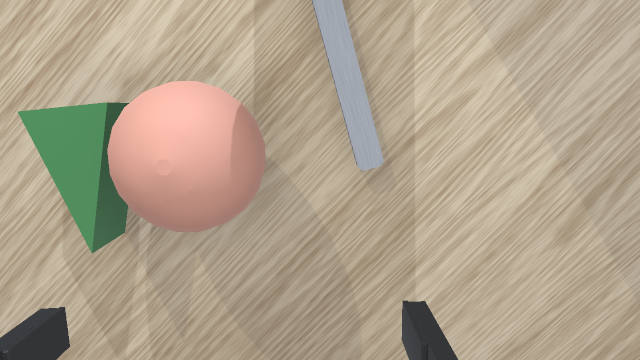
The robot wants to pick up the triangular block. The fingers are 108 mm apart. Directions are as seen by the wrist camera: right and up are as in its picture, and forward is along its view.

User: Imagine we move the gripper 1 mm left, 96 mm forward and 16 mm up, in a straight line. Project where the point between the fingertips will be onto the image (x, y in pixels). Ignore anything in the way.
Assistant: (269, 233)

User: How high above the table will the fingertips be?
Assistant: 16 mm

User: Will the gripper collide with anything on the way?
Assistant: No.
